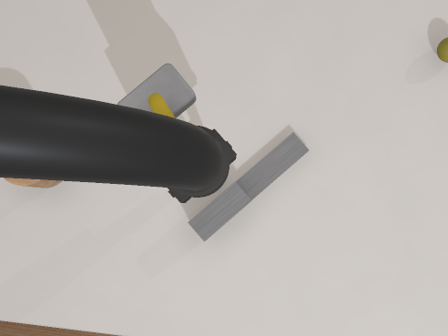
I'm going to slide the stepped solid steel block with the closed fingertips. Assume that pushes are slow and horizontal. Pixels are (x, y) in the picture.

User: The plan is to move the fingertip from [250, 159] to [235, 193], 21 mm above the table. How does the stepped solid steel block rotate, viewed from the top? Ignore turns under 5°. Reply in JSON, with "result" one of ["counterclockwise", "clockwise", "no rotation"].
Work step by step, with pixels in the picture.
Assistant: In the picture, it goes mostly down.
The center of mass is at [232, 200].
The push's line passes through the center of mass.
Pushing down, through the center of mass, slides it with almost no turn.
Answer: {"result": "no rotation"}
